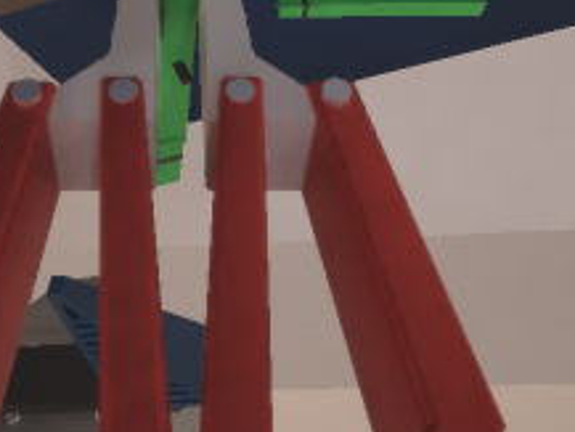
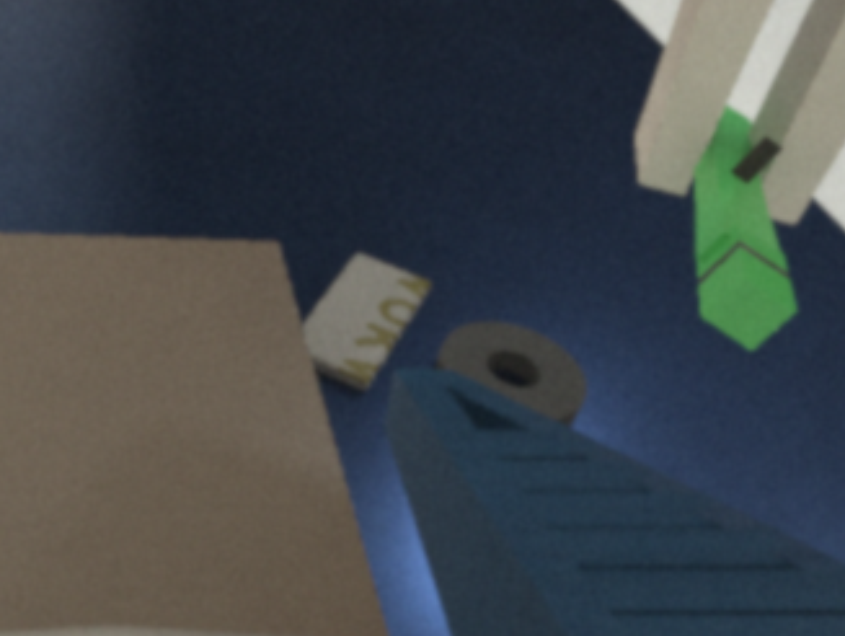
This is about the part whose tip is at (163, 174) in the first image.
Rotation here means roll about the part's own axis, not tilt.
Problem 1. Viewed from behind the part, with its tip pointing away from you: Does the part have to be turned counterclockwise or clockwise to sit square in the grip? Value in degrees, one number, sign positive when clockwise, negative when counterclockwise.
20
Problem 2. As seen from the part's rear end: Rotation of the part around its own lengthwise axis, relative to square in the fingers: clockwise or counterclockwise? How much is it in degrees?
20 deg counterclockwise
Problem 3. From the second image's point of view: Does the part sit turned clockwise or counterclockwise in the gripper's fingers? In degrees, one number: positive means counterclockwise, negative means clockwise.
-20
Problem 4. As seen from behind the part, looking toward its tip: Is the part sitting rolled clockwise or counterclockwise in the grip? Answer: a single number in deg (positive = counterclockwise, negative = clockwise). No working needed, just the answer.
20
